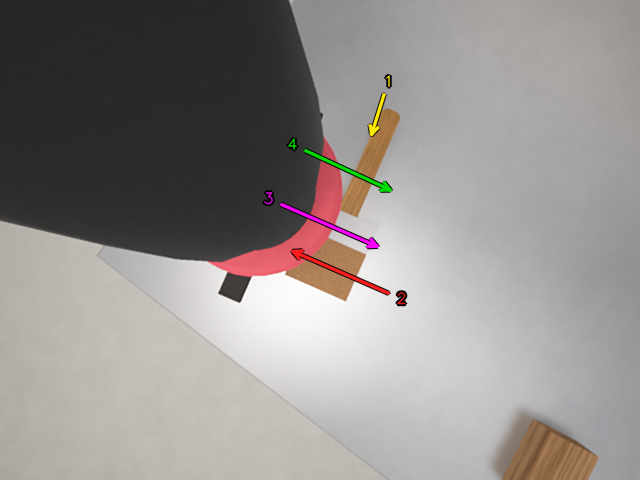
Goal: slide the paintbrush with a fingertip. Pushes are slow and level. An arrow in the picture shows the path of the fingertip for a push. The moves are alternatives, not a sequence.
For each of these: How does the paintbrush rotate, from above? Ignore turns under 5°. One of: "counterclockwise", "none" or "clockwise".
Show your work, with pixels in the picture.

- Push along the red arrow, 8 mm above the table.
Center of mass: [344, 220]
Path: [388, 293] to [293, 251]
Looking along the push, its line passes 43 mm left of the center of mass.
Pushing on the left turns it clockwise.
Answer: clockwise

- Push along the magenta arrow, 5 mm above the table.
Center of mass: [344, 220]
Path: [281, 204] to [376, 246]
Looking along the push, its line passes 9 mm right of the center of mass.
Pushing on the right turns it counterclockwise.
Answer: counterclockwise
